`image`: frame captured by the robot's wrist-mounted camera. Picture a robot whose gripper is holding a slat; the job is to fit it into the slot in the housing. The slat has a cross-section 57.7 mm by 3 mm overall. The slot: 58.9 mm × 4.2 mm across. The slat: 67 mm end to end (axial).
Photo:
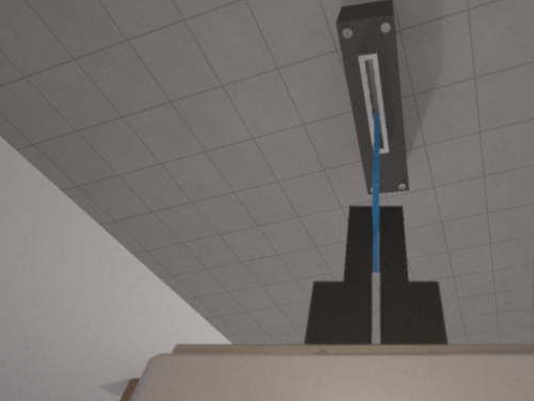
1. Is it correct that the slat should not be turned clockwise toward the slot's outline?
Yes
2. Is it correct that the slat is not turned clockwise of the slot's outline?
No
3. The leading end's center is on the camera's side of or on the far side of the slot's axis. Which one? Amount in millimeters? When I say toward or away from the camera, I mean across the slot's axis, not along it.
17.6 mm to the far side
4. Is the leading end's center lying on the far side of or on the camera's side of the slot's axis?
far side
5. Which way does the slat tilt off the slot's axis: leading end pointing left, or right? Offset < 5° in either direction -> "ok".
ok
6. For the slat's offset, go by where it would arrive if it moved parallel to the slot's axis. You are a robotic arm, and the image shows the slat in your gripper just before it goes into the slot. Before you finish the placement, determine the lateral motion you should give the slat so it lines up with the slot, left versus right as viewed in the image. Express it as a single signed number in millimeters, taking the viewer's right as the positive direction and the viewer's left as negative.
-1.6 mm
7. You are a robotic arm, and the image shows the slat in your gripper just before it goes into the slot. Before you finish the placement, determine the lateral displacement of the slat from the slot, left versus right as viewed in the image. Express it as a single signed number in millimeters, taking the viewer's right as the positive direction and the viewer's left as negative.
+1.6 mm
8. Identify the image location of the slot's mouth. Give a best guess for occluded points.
(375, 108)
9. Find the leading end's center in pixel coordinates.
(377, 157)
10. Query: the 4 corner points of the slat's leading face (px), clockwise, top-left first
(374, 112), (380, 112), (379, 194), (374, 194)
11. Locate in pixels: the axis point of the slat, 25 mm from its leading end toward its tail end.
(376, 181)
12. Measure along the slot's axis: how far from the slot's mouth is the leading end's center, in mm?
28.3 mm
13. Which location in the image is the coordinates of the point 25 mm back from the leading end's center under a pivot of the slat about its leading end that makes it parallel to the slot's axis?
(377, 181)
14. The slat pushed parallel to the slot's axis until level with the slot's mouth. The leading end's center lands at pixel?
(377, 134)
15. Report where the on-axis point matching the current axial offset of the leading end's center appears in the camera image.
(374, 130)
